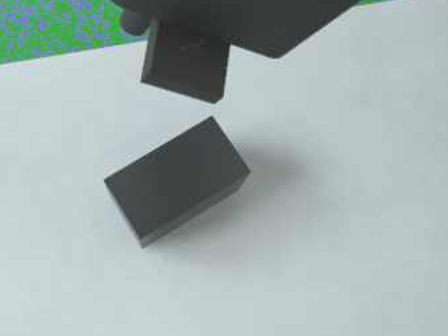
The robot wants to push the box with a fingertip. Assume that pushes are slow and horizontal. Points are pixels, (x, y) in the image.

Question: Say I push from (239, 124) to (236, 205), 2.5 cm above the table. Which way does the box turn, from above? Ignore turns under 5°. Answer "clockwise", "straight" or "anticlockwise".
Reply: clockwise
